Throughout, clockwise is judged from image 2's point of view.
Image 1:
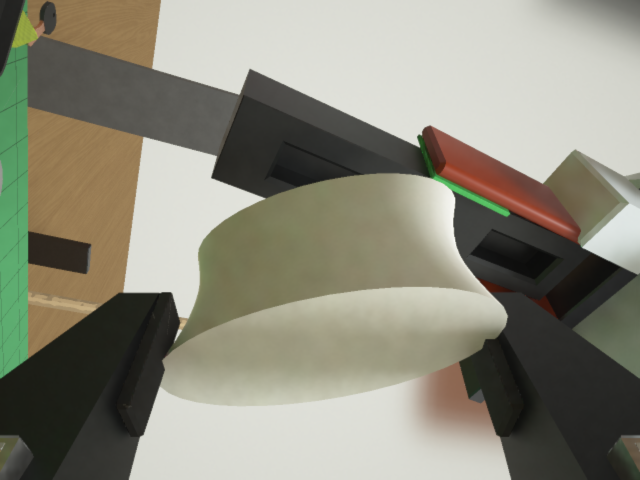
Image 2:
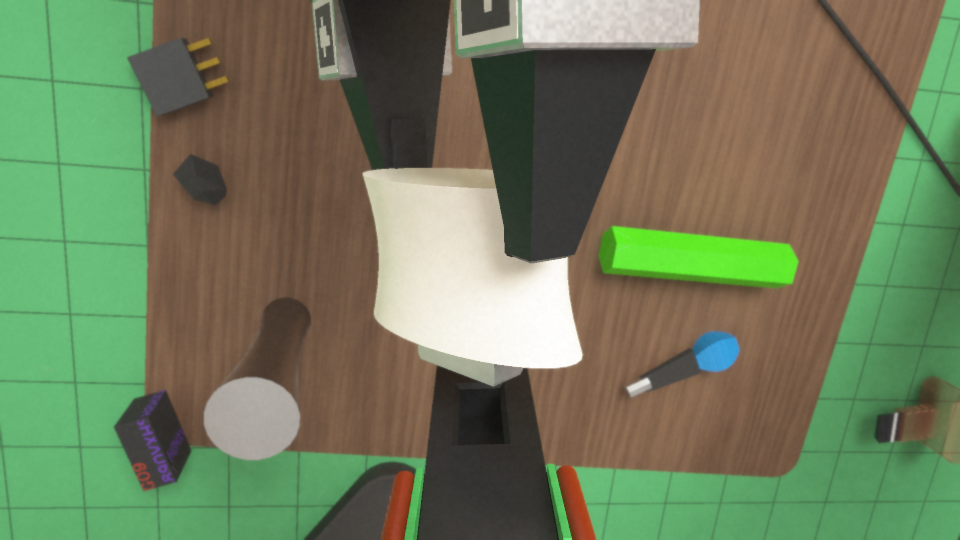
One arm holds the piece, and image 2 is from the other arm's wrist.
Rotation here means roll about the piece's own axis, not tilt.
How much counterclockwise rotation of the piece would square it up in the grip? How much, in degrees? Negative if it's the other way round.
-18

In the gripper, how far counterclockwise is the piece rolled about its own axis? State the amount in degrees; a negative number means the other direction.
18
